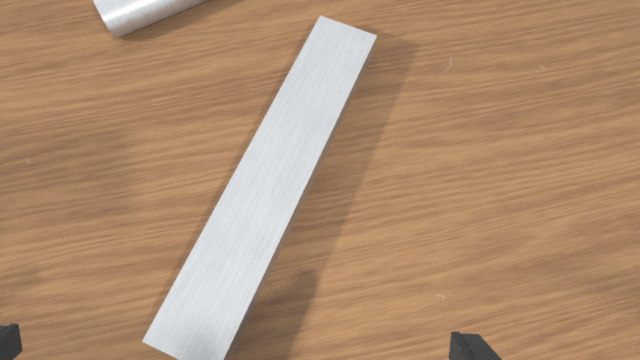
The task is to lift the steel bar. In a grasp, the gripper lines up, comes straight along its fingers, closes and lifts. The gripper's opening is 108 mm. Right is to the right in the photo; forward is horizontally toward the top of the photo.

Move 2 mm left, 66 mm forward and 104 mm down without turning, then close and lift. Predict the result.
It swings in the fingers, since they grip too far from its center of mass.

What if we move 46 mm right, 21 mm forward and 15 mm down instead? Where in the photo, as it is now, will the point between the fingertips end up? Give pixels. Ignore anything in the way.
(400, 266)

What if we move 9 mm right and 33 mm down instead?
(280, 342)
